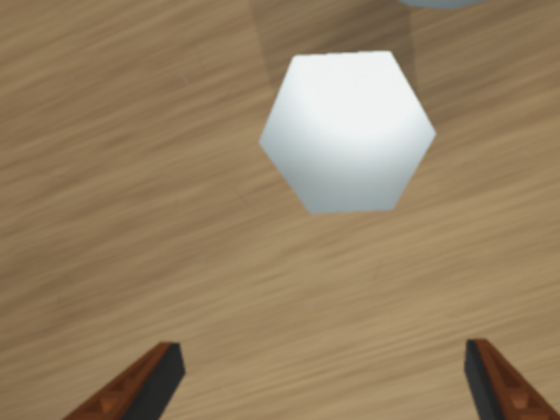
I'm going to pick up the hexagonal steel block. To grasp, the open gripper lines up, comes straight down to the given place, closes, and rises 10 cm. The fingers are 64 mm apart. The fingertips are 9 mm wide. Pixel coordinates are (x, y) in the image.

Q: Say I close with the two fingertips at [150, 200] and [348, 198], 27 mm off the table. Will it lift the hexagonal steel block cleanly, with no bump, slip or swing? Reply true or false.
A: false
